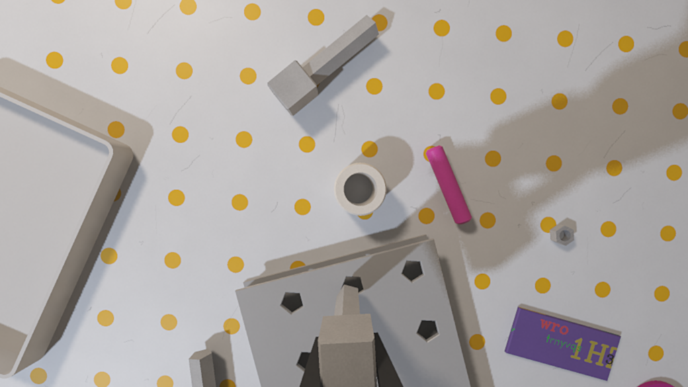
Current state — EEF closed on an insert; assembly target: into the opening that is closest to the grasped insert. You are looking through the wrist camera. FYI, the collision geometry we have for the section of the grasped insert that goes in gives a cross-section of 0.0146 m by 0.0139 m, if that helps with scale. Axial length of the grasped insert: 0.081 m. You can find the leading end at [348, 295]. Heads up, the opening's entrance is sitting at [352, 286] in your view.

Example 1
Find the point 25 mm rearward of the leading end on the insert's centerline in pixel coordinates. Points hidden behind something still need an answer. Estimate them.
[348, 311]

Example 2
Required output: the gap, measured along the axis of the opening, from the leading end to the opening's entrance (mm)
8 mm

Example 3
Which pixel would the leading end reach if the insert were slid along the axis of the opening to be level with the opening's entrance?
[348, 291]

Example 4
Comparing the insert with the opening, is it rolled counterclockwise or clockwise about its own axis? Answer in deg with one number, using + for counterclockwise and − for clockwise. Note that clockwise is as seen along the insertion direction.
-11.0

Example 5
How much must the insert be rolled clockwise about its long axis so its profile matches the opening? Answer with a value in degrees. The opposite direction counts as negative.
-11.0

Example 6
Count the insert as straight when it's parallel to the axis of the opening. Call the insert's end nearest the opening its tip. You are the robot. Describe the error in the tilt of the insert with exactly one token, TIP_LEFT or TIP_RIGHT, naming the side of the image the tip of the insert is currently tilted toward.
TIP_RIGHT

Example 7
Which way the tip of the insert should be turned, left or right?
It should be turned to the left.

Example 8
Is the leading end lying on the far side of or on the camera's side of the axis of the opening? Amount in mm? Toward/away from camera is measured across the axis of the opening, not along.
Far side, 3 mm

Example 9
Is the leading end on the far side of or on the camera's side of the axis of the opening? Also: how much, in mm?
Far side, 3 mm

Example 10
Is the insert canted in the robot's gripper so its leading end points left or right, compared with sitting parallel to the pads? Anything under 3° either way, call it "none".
none

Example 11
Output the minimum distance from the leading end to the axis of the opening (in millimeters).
5 mm
